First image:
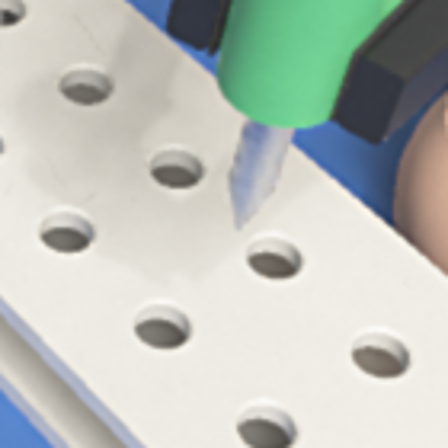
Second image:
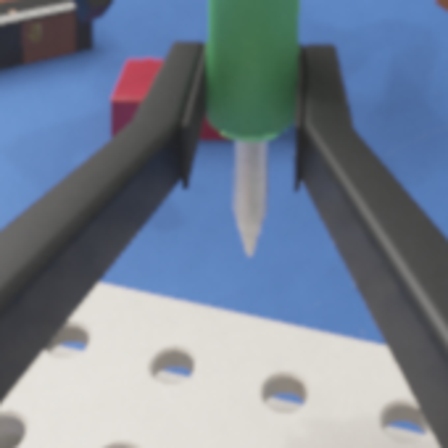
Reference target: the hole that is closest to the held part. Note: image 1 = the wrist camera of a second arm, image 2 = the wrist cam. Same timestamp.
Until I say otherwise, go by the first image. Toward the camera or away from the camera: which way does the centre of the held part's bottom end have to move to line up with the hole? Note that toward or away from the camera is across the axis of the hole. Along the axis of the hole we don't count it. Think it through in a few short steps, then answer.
The first image: tip at [238, 228], hole at [163, 324]
The second image: tip at [249, 254], hole at [285, 392]
Let g be the gap along the axis, d the offset away from the first image's camera, and s the offset to the right in the first image
s ≈ 5.7 mm
In the first image it looks 12.9 mm out along the axis: 0.62 g + 0.78 d - 0.02 s = 12.9
In the second image it looks 18.2 mm out along the axis: 0.74 g - 0.63 d - 0.24 s = 18.2
Solving: g = 24.2 mm, d = -2.6 mm
Answer: away
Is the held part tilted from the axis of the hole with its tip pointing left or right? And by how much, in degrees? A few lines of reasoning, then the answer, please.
Tip at [238, 228]
30 mm back along its center line: [295, 38]
If it were straight, that would be at [295, 38]
The difference has a component of 0.0 px left
At about 9.98 px/mm, that's 0.0 / 9.98 = 0.0 mm
Its rear end leans asin(0.0 / 30) = 0° that way
Answer: 0 degrees
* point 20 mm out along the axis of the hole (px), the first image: [189, 224]
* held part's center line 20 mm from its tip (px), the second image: [251, 138]
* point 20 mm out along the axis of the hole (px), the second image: [288, 281]
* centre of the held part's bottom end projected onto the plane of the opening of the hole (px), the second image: [247, 389]
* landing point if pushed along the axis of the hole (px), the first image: [201, 350]
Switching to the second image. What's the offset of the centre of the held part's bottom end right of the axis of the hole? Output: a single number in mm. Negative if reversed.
-6.2
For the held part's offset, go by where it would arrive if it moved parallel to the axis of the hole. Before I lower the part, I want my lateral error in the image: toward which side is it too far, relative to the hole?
The left.
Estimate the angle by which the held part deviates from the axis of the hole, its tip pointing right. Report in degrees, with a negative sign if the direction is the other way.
0
